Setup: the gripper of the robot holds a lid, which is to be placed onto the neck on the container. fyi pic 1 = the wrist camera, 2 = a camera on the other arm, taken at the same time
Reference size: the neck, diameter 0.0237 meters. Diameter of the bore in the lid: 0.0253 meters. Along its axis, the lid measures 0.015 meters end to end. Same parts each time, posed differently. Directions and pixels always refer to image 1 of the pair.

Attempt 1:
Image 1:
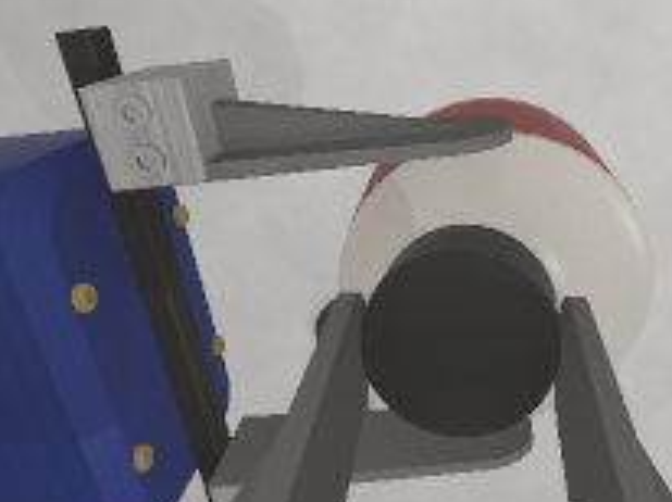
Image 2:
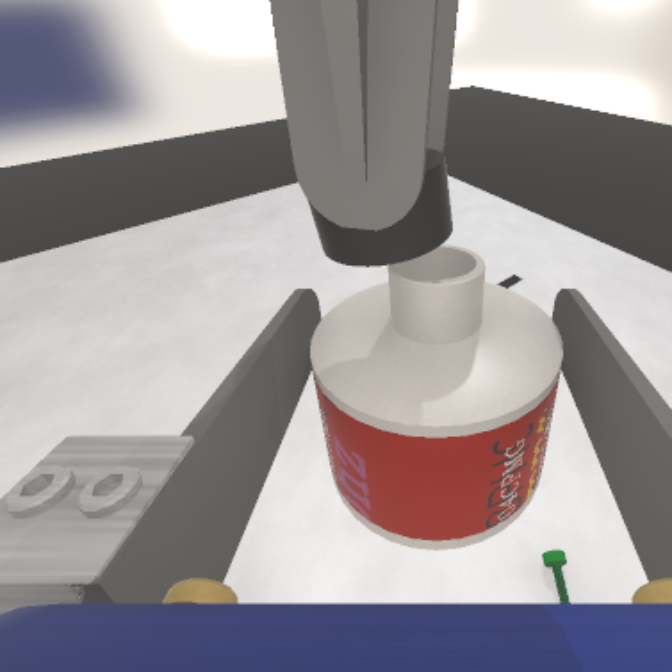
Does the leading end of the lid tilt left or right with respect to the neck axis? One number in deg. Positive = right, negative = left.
4
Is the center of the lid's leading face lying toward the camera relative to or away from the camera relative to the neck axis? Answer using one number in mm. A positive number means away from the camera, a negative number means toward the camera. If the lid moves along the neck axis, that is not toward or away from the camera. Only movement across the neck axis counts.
-10.5

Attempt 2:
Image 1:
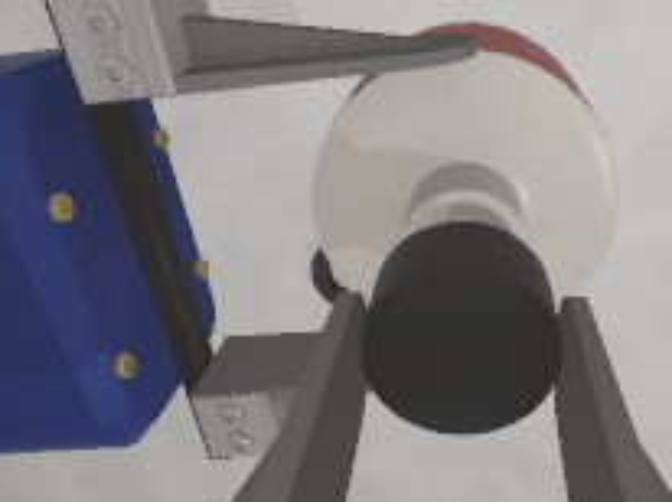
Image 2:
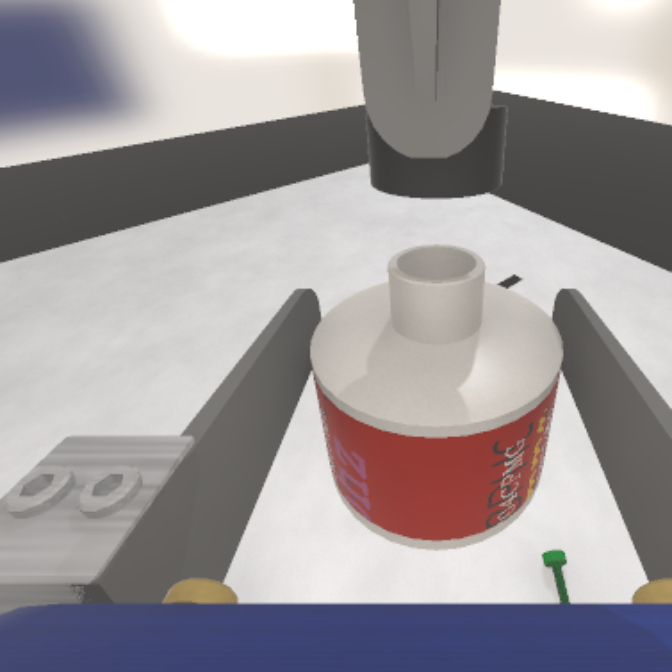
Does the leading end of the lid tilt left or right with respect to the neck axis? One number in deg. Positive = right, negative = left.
0
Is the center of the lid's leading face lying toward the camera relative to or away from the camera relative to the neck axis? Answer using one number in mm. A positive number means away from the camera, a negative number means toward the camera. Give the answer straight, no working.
0.0

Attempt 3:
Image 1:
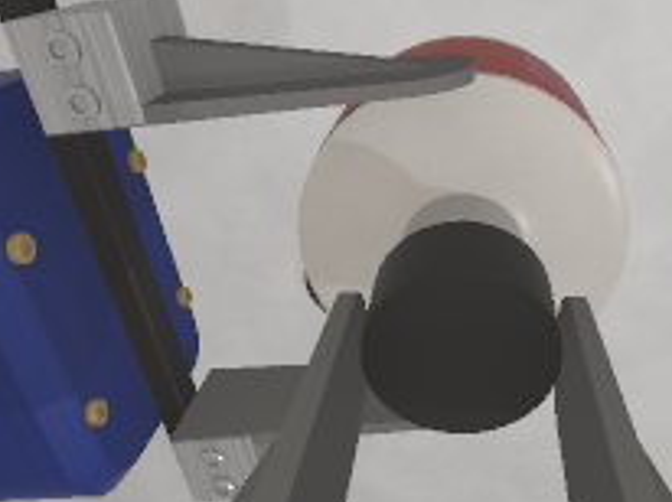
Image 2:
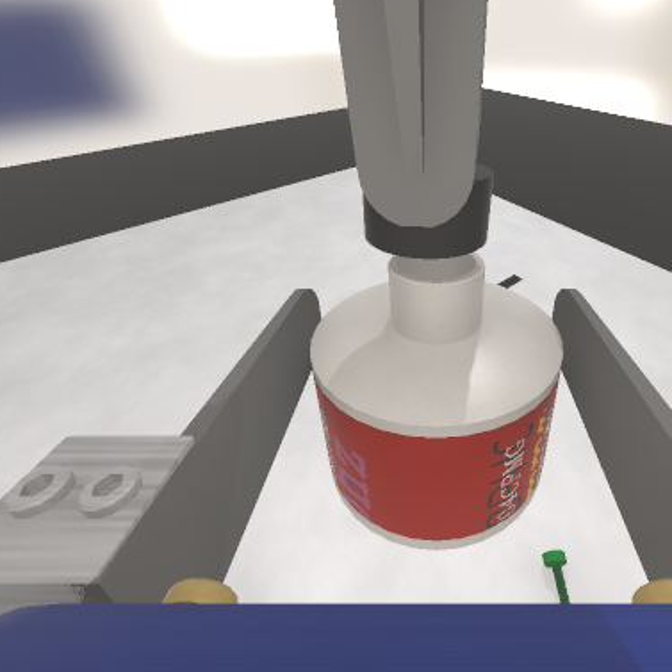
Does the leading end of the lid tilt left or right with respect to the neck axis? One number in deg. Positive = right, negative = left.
0
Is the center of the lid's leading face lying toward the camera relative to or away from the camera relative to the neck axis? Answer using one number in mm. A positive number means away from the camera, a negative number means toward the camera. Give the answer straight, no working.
-2.5

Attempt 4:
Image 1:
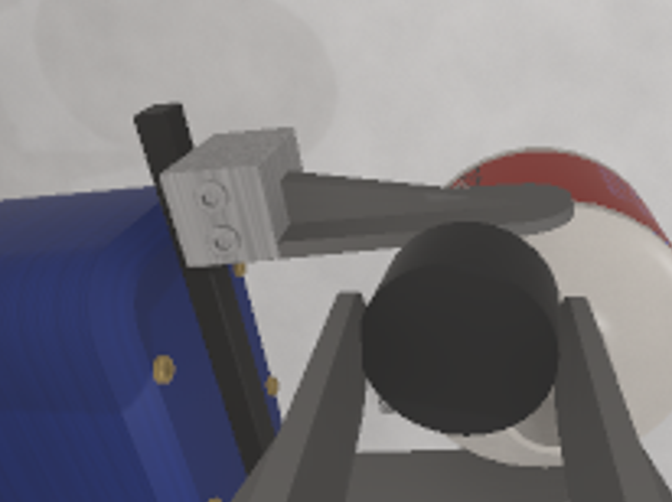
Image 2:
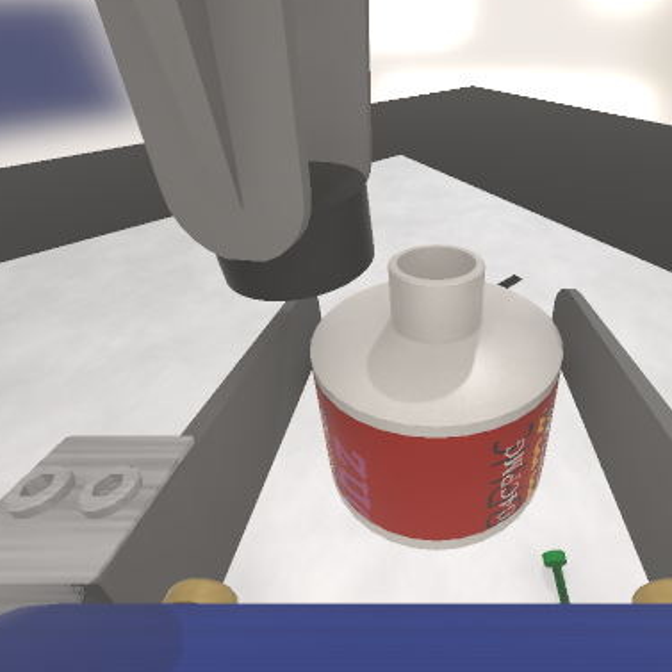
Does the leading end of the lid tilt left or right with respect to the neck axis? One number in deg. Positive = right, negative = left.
7
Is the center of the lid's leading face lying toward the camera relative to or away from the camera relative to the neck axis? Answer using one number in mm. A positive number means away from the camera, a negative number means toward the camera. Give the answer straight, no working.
-27.3

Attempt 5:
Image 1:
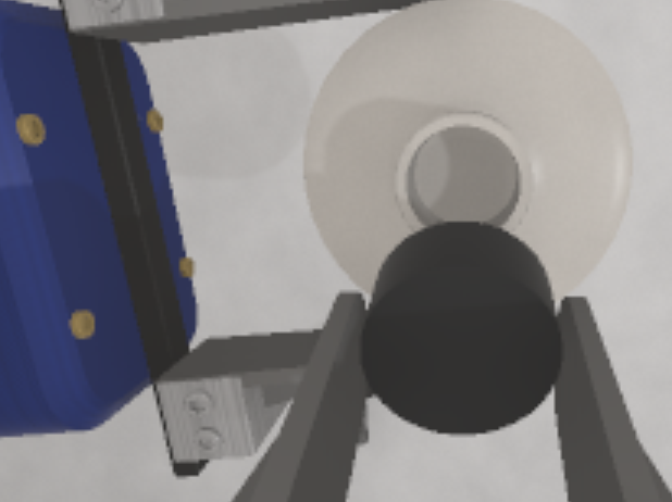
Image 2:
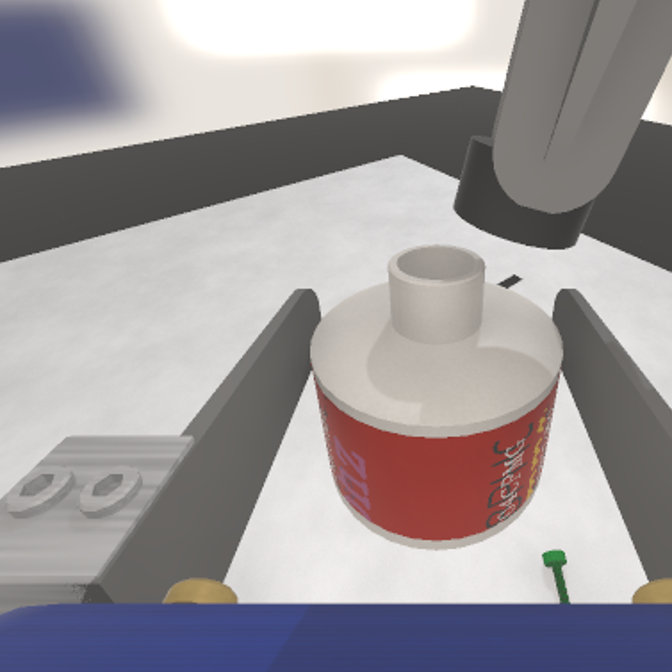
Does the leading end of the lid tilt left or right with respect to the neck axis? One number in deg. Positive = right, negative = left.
-1
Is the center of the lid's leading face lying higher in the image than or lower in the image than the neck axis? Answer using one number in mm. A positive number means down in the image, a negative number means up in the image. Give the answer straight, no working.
17.6
